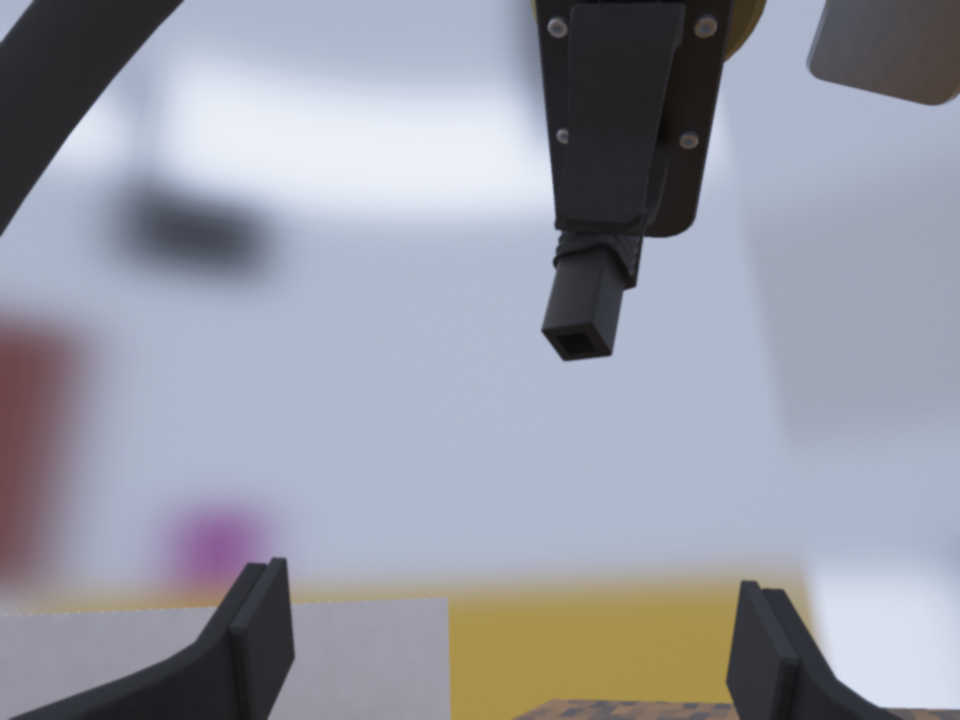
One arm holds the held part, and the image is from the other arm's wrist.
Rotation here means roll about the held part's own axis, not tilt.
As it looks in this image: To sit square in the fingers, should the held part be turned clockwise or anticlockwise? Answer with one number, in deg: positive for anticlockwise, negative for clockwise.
-23.6
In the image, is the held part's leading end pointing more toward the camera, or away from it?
toward
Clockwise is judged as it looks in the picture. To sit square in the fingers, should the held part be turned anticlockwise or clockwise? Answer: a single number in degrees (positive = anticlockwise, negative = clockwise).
-23.6
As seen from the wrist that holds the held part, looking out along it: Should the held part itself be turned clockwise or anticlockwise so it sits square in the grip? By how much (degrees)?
anticlockwise, 23.6°
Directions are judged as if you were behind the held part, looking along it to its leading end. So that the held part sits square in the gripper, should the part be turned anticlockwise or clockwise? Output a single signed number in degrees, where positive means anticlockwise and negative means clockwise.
23.6
